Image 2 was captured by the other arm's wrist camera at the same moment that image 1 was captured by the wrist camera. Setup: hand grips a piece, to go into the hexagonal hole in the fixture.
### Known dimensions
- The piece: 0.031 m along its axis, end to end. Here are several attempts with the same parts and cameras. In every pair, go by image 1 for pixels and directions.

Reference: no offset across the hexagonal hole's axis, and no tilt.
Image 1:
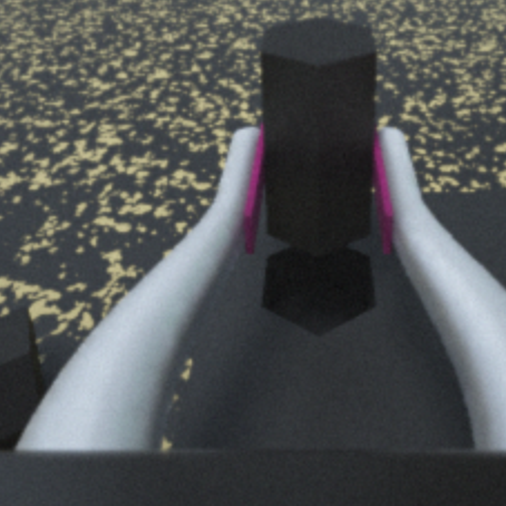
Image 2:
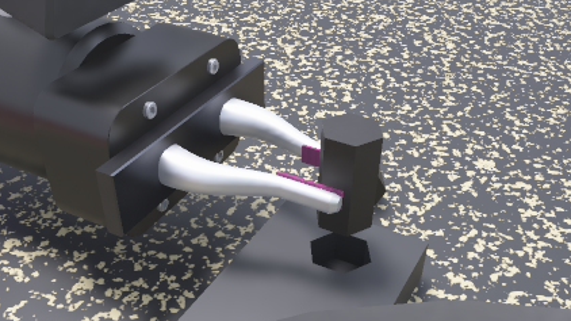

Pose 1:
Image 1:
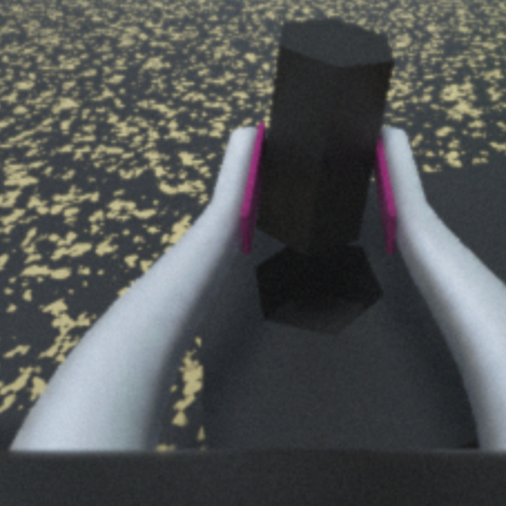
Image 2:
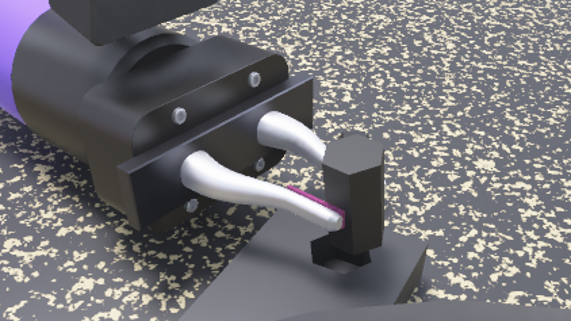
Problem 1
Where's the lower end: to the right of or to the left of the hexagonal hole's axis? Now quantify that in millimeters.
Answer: 1 mm left
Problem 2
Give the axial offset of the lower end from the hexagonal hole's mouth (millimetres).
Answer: 9

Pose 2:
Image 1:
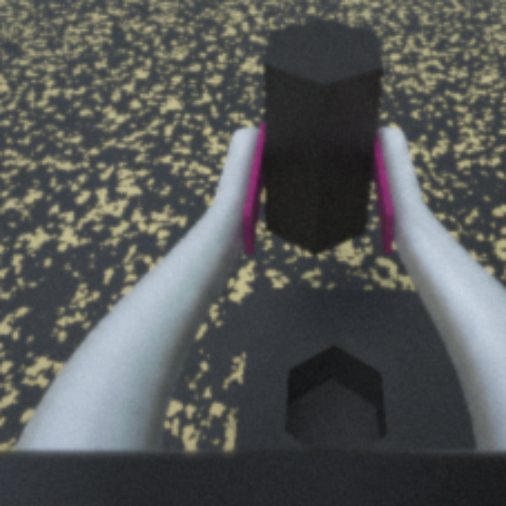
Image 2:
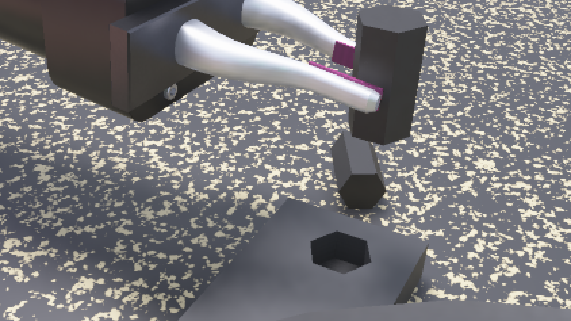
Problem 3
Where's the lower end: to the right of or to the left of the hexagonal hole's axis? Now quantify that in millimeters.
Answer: 6 mm left
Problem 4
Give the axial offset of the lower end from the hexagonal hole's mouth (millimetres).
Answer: 44
